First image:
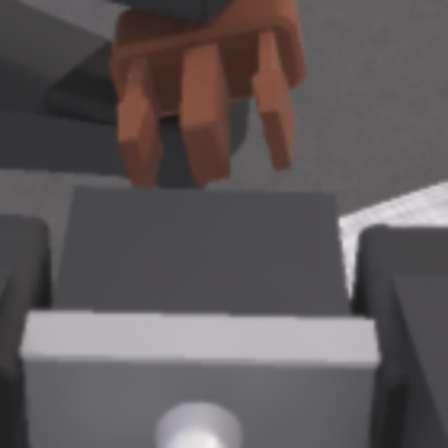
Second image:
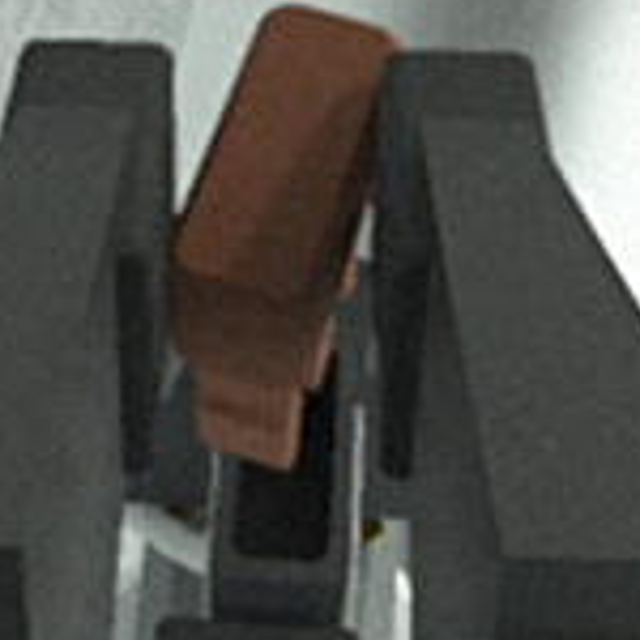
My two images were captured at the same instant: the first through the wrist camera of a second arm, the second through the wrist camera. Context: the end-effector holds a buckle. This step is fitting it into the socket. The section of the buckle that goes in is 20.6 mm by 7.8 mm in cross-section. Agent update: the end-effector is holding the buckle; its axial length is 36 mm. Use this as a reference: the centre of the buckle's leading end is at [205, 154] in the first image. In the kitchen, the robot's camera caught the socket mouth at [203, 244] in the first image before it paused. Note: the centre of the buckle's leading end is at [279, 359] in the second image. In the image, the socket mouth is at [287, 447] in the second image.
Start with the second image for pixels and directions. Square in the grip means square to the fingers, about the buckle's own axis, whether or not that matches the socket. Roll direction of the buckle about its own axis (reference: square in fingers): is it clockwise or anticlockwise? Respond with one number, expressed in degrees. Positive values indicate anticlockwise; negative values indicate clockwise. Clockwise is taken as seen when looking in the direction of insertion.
-17
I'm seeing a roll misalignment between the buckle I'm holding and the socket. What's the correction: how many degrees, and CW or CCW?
15° CCW
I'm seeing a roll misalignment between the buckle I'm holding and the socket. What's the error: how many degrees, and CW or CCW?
15° CW
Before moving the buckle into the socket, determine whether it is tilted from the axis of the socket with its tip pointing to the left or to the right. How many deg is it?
0°
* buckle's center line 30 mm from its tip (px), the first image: [208, 43]
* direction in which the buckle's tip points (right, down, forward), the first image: [0.02, 0.55, -0.83]
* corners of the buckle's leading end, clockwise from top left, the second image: [270, 255], [354, 280], [288, 470], [199, 442]
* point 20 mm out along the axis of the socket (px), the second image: [292, 360]
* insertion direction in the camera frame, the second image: [-0.04, 0.54, 0.84]
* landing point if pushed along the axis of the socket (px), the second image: [275, 447]
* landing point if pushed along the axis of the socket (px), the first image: [203, 253]
